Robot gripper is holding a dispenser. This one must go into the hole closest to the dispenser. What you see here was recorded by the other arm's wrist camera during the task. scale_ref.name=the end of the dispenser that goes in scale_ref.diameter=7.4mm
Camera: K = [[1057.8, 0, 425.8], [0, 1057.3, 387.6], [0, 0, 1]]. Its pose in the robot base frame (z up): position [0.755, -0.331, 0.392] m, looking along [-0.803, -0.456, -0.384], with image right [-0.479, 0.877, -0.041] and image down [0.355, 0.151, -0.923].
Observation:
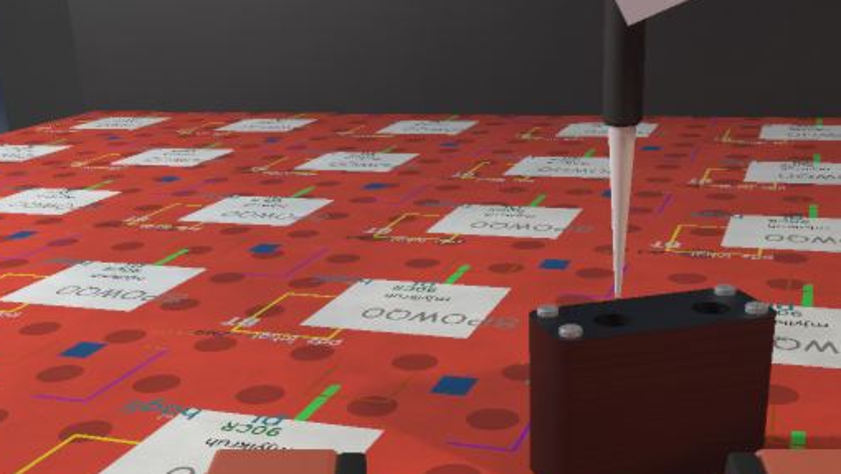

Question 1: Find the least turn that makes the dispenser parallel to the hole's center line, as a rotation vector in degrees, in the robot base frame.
[0, 0, 0]

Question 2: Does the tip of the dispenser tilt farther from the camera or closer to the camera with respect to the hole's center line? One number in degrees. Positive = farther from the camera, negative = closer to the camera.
+0.1

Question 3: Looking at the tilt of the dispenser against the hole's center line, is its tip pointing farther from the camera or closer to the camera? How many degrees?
Farther, 0.1 degrees

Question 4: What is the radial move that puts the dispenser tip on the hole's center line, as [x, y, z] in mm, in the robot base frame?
[1.4, -0.9, 0.0]

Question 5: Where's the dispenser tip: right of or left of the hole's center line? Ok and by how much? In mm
Right, 1 mm
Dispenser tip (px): [617, 296]
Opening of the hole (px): [612, 320]
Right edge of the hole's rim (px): [632, 320]
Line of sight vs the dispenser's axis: 72.1 degrees
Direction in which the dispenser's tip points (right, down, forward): [0.04, 0.92, 0.38]
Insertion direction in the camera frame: [0.04, 0.92, 0.38]
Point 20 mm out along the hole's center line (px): [614, 251]
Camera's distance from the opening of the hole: 30.7 cm
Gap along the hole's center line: 7 mm
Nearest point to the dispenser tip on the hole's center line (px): [612, 297]
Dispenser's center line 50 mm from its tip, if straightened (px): [623, 116]
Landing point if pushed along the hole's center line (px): [617, 318]
